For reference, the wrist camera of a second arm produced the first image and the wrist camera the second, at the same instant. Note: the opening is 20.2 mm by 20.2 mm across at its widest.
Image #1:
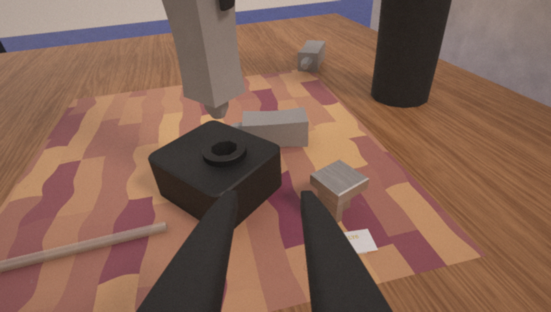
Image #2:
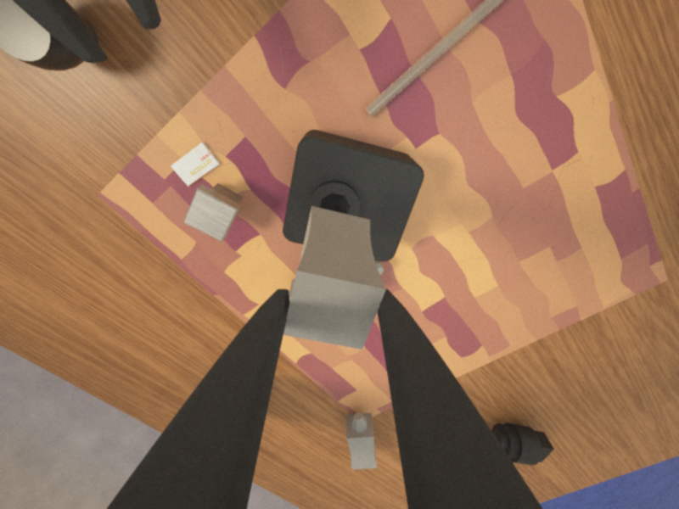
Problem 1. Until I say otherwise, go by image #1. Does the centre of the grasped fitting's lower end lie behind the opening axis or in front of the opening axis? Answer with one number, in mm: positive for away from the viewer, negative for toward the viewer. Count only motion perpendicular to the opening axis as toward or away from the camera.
1.0
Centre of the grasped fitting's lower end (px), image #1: [218, 116]
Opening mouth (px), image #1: [224, 147]
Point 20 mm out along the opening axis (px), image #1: [220, 126]
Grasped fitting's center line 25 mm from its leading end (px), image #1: [213, 85]
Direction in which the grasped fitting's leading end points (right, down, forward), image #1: [0.04, 0.81, 0.58]
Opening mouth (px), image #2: [334, 208]
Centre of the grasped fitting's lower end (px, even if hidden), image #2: [335, 225]
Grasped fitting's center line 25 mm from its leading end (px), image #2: [334, 243]
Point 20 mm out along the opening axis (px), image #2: [334, 218]
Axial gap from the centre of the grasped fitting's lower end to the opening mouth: 28.6 mm
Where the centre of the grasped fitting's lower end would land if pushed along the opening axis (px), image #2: [335, 209]
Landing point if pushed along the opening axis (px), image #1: [224, 147]
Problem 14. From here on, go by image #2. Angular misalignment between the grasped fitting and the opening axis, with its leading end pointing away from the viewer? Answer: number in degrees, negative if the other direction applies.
0
